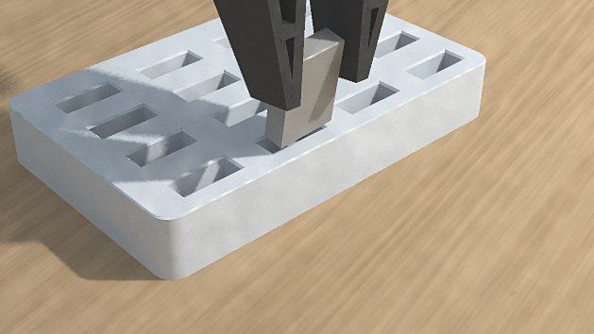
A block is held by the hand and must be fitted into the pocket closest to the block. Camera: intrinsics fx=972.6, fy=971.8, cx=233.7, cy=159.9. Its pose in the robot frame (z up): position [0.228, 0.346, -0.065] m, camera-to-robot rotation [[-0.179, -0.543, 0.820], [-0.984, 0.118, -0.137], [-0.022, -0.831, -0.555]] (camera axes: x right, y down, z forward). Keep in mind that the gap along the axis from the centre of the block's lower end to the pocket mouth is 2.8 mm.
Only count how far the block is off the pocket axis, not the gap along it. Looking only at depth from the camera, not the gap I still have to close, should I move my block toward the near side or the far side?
Toward the far side.

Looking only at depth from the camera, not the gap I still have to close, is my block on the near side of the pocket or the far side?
It's on the near side.

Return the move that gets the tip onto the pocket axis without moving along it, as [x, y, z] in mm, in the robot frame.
[2.3, 1.7, 0.0]

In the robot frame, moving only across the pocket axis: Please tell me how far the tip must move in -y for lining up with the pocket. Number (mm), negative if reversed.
-2

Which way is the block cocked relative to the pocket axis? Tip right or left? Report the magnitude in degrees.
left, 5 deg

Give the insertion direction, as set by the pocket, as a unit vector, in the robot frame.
[0.00, 0.00, -1.00]

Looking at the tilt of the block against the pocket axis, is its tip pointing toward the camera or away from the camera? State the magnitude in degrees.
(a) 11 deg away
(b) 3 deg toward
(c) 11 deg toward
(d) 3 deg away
a

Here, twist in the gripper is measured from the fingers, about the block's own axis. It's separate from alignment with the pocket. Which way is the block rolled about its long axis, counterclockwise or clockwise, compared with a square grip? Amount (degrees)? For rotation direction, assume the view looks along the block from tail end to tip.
counterclockwise, 1 deg

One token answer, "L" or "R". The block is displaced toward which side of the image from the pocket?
R

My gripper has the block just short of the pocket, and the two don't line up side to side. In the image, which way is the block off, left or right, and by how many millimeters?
Right, 2 mm

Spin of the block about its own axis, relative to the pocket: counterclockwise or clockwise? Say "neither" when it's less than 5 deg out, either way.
neither

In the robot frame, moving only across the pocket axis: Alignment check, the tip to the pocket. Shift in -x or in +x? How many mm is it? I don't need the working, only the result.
+x, 2 mm

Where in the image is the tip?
[298, 128]

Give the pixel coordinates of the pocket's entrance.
[290, 133]

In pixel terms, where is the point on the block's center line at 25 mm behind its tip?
[308, 56]

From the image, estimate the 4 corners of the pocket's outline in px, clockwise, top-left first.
[255, 141], [306, 116], [324, 126], [273, 151]

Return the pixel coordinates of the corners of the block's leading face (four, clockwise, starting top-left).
[264, 135], [314, 108], [330, 121], [280, 149]

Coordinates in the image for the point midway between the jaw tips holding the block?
[310, 87]

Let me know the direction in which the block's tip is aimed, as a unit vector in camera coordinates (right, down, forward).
[-0.05, 0.70, 0.71]

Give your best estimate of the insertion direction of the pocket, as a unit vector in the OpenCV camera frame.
[0.02, 0.83, 0.56]

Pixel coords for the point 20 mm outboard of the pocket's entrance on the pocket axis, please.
[290, 69]

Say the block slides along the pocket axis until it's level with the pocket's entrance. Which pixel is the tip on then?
[297, 137]

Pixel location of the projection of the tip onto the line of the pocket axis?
[290, 124]
